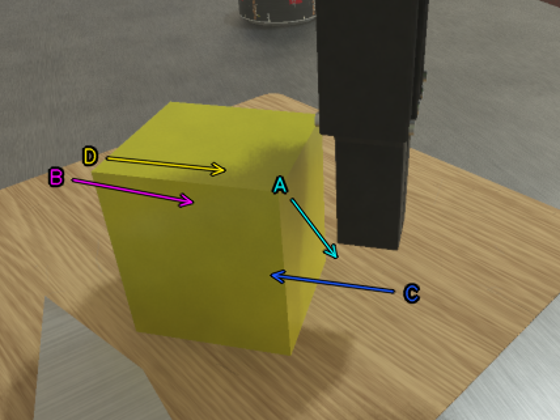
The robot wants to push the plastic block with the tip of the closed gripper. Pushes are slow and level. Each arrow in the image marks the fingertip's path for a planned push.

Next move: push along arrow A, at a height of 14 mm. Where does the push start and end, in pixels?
From [292, 199] to [335, 256]

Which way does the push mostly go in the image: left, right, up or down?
down

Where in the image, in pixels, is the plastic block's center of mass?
[228, 224]

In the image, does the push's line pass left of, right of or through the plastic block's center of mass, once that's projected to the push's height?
Right of it

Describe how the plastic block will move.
It slides, and turns clockwise by about 40° (seen from above).
